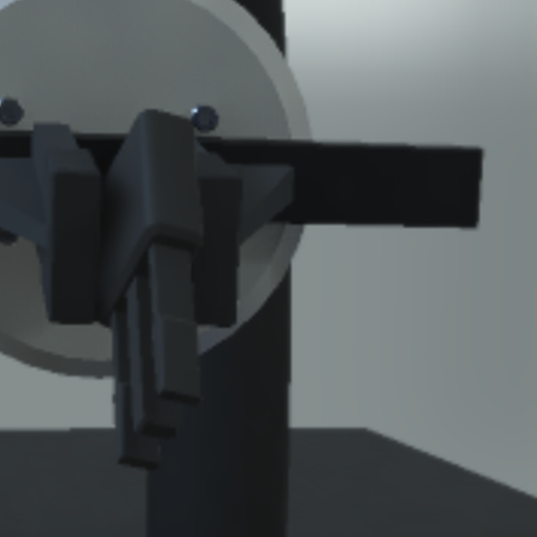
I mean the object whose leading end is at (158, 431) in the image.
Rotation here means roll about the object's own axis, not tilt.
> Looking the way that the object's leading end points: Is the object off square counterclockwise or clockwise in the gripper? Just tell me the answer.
counterclockwise

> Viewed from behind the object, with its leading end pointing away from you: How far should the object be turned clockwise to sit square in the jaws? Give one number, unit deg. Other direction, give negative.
17

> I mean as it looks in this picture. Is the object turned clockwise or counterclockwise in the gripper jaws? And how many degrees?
17° clockwise

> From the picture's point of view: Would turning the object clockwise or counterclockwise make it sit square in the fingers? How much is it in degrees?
17° counterclockwise
